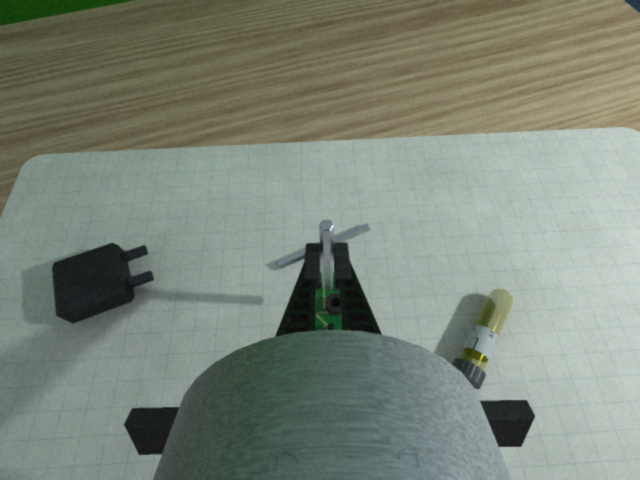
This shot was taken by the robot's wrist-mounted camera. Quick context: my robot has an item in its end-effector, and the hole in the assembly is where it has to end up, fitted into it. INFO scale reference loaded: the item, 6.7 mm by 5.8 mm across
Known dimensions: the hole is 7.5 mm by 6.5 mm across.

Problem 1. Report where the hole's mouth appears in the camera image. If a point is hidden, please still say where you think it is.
(335, 302)

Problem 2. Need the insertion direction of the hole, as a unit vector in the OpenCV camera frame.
[0.00, 0.46, 0.89]

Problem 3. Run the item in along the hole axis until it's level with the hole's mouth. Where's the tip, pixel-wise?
(327, 297)

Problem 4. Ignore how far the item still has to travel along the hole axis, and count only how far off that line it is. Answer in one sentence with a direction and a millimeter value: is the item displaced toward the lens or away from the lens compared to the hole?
It is displaced 3.3 mm away from the lens.

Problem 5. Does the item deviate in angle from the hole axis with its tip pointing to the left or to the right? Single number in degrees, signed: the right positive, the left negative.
0.0

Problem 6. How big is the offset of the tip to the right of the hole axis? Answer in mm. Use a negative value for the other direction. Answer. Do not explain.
-5.0

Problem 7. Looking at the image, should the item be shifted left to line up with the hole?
No

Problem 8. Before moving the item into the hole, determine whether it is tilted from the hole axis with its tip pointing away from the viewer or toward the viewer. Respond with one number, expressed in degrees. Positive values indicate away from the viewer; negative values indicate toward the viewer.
-0.2

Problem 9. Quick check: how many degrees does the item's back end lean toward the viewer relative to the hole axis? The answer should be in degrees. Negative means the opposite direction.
-0.2

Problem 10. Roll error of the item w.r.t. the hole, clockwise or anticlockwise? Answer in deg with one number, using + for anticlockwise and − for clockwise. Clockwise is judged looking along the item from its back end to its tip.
0.0
